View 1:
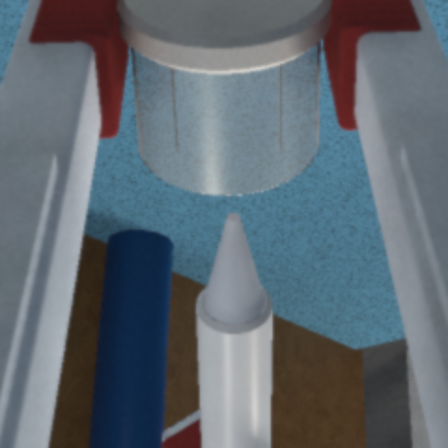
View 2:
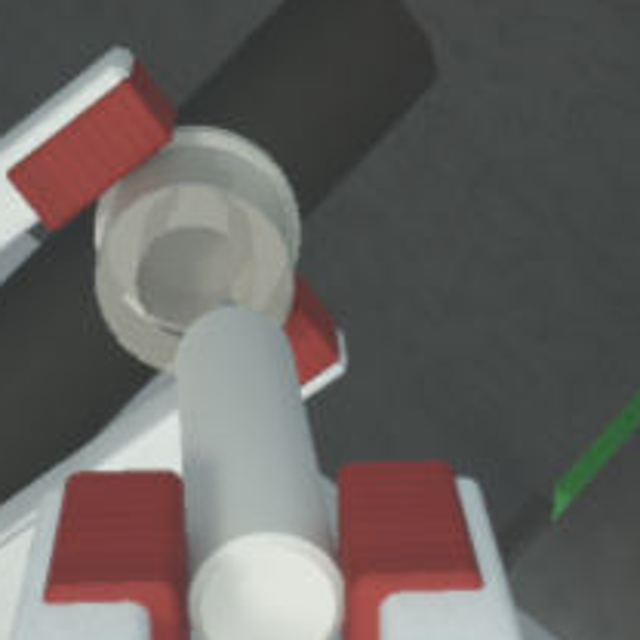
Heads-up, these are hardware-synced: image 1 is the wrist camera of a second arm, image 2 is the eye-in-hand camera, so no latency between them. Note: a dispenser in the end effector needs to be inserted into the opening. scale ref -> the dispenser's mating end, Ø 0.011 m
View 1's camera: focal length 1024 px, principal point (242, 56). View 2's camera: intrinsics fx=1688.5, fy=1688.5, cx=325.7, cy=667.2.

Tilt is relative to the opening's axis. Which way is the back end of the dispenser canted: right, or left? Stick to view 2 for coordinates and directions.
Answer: It's canted right.
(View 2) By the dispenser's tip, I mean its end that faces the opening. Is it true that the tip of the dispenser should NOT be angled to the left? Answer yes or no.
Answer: yes
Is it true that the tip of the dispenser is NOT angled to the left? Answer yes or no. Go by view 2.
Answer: no
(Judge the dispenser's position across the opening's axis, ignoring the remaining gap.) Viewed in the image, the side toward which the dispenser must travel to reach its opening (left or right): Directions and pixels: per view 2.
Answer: Left
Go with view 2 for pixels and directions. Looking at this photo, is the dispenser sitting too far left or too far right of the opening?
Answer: It's sitting too far right.
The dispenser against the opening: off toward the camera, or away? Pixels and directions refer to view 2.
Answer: toward the camera
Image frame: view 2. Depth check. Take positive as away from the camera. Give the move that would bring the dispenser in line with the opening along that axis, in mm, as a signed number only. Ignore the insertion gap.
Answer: +4.0
